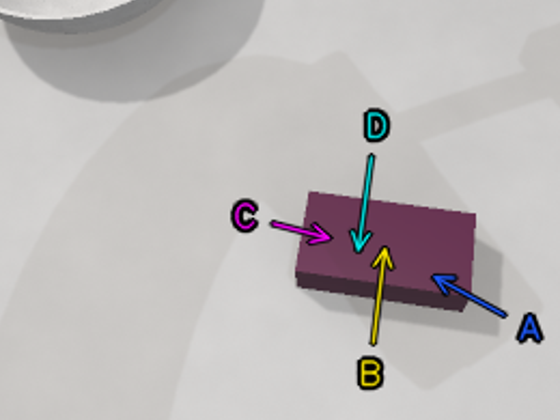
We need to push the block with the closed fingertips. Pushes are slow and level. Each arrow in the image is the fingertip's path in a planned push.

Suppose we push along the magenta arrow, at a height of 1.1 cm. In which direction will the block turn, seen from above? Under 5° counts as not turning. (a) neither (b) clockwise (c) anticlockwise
a
